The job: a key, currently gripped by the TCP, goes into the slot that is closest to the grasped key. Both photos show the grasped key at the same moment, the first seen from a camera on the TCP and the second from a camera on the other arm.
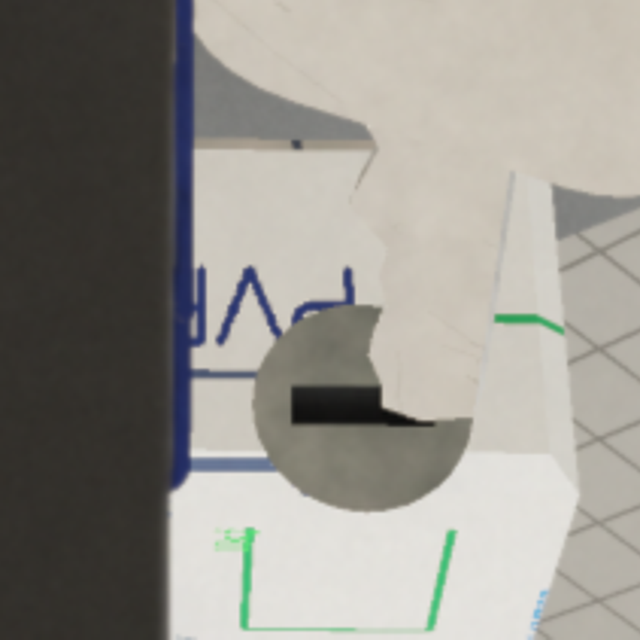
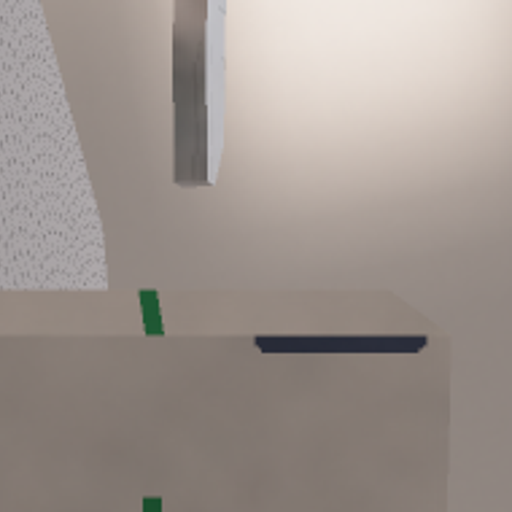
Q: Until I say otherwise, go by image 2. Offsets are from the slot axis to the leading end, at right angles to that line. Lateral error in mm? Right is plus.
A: 4.4 mm

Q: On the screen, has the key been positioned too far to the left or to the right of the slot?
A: It has been positioned too far to the right.

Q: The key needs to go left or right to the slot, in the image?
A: Left

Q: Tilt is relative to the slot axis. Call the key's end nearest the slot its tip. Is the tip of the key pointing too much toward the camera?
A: No

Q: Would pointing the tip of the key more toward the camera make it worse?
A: No

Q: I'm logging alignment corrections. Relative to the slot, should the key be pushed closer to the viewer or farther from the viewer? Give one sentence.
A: It should be pushed closer to the viewer.

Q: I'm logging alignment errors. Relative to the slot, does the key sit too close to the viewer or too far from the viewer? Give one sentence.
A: It sits too far from the viewer.

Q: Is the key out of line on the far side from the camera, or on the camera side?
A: On the far side from the camera, 2.7 mm.
